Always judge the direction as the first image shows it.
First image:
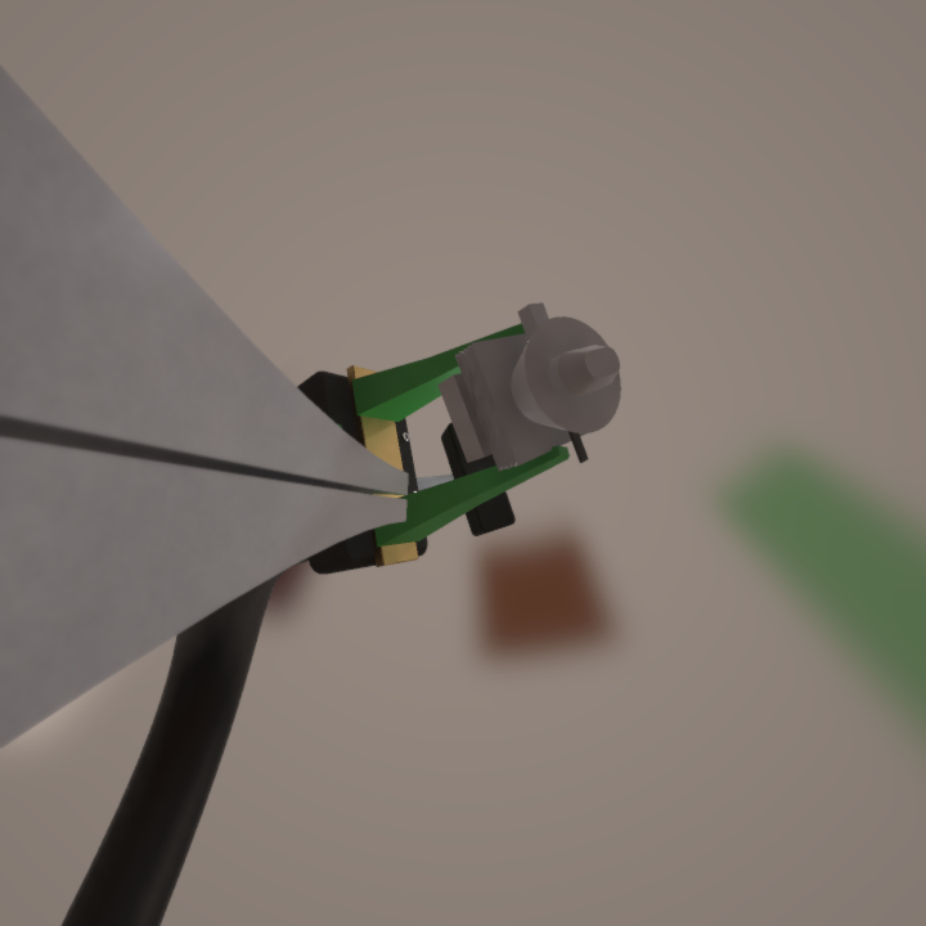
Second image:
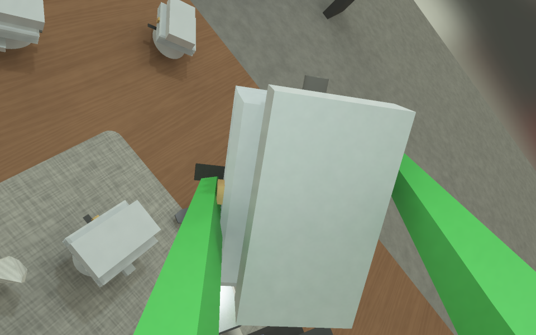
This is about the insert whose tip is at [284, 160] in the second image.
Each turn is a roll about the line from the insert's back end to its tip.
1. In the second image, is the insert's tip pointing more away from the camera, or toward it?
Away
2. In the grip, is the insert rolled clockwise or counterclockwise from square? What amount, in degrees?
16 deg counterclockwise
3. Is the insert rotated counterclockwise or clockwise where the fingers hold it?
Counterclockwise
